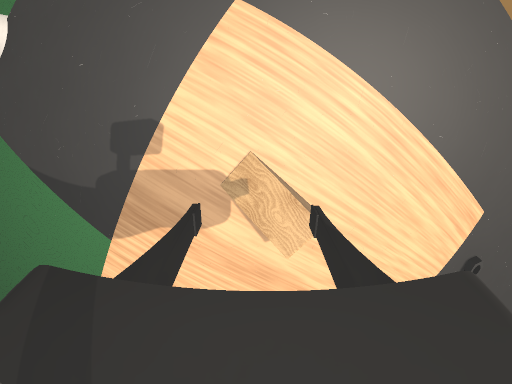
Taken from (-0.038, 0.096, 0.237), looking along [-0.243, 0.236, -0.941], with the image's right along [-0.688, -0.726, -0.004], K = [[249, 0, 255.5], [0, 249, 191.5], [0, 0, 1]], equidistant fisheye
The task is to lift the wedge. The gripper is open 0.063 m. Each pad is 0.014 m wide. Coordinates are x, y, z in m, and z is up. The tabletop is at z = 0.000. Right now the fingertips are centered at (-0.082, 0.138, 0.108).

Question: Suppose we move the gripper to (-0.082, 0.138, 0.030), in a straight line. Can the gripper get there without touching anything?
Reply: Yes

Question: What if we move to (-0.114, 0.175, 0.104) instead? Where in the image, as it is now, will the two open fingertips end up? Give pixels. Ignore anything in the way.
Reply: (202, 275) and (294, 276)

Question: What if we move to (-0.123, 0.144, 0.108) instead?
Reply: (244, 263) and (340, 261)

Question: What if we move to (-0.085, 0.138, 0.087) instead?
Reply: (210, 203) and (306, 204)

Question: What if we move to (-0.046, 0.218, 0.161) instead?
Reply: (55, 292) and (148, 314)
